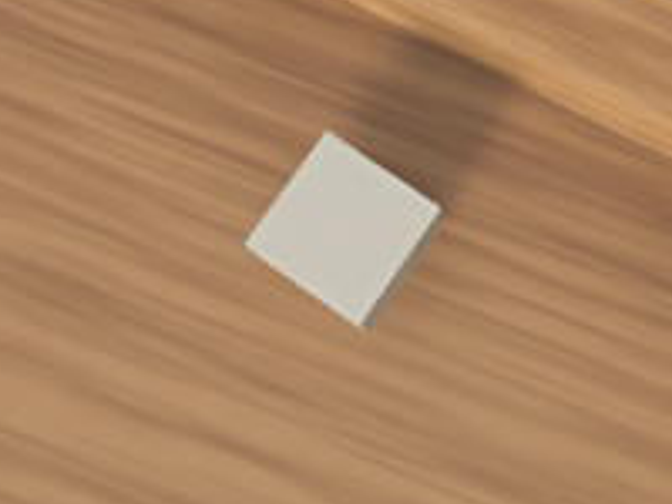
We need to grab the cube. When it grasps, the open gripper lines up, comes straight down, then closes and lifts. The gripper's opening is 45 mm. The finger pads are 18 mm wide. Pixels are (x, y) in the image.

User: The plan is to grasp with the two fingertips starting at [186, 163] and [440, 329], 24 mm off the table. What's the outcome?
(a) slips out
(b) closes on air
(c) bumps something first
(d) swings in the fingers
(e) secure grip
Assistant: b
